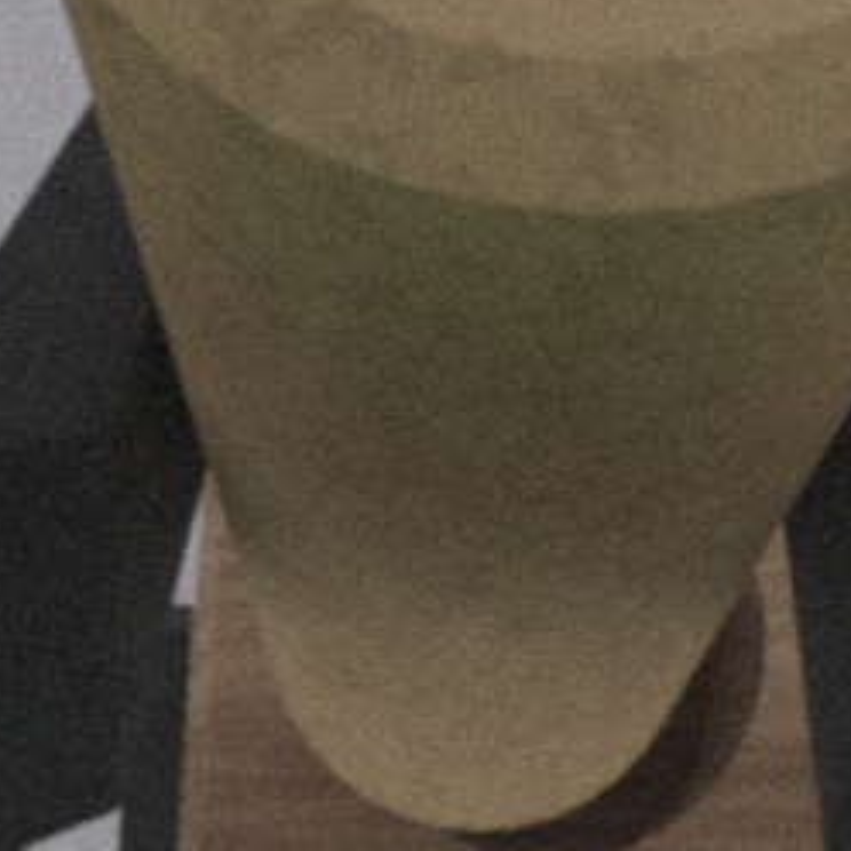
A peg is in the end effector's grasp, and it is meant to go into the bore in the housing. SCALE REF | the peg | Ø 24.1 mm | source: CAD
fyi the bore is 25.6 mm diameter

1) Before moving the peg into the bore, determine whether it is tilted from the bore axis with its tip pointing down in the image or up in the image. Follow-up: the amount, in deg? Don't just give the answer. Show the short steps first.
Tip at (478, 612)
50 mm back along its center line: (513, 311)
If it were straight, that would be at (540, 400)
The difference has a component of 89.5 px up in the image
At about 27.03 px/mm, that's 89.5 / 27.03 = 3.3 mm
Its tail end leans asin(3.3 / 50) = 4° that way, so its tip points down in the image
Answer: down, 4°

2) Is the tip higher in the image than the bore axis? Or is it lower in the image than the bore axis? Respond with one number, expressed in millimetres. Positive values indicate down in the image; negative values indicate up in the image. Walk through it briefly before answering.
Tip at (478, 612), bore at (551, 628)
Gap along the axis ≈ 2.9 mm
Pushed straight in, it lands at (476, 620)
Its miss has a component of 7.3 px up in the image
Scale that way ≈ 17.47 px/mm
Offset = 7.3 / 17.47 = 0.4 mm
Answer: -0.4

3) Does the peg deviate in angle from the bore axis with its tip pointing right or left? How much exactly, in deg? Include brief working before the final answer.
Tip at (478, 612)
50 mm back along its center line: (513, 311)
If it were straight, that would be at (540, 400)
The difference has a component of 27.0 px left
At about 27.61 px/mm, that's 27.0 / 27.61 = 1.0 mm
Its tail end leans asin(1.0 / 50) = 1° that way, so its tip points right
Answer: right, 1°

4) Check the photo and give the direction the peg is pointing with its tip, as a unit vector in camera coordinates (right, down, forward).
[-0.04, 0.47, 0.88]

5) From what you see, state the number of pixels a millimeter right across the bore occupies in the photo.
16.9

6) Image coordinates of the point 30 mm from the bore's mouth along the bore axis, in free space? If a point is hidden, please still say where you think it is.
(601, 533)
